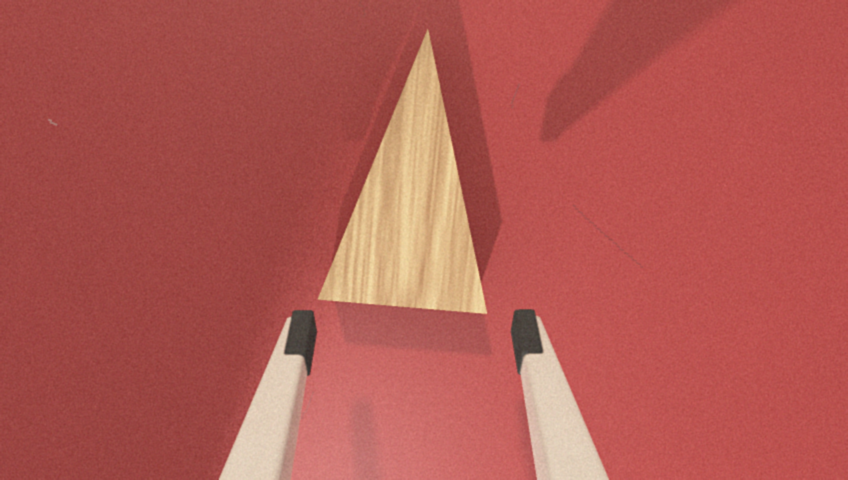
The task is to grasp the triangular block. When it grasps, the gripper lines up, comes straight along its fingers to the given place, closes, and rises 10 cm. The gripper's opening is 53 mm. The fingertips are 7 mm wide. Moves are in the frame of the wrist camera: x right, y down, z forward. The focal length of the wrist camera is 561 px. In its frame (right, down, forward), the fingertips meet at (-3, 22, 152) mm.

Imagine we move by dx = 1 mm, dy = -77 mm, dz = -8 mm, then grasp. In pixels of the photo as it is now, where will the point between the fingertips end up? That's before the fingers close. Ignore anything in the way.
(419, 24)

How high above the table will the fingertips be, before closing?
41 mm

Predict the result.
The fingers miss it, and close on air.

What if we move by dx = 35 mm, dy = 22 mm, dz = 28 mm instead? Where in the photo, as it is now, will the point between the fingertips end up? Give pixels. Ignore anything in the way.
(524, 377)
